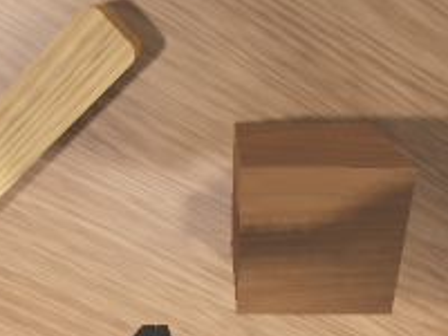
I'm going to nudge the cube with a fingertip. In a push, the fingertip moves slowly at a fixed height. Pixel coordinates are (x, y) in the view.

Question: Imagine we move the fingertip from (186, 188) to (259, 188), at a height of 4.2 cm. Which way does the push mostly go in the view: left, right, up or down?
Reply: right

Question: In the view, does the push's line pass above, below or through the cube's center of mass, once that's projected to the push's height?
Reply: Above it

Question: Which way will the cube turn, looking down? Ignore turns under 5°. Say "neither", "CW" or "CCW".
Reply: CW
